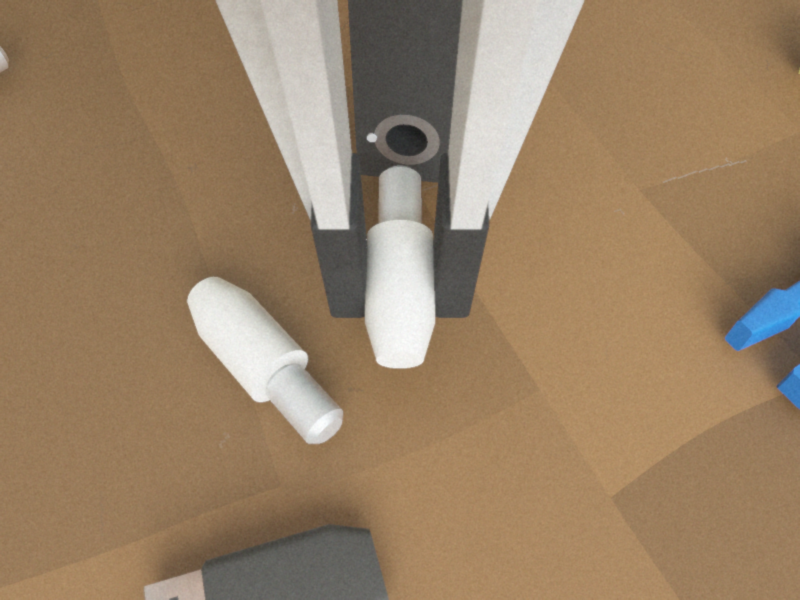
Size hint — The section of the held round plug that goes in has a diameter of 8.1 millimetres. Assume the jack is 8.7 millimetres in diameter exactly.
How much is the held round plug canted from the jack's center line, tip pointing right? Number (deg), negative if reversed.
-8
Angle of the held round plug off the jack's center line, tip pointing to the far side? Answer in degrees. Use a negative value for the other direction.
-8
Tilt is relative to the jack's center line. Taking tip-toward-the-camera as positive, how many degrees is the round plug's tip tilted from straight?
8 degrees
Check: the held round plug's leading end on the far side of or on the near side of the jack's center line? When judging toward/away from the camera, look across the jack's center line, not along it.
near side
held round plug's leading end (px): [399, 174]
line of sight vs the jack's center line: 44°
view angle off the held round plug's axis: 55°
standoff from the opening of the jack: 11.5 mm
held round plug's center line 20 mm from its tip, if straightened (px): [385, 256]
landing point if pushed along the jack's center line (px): [407, 133]
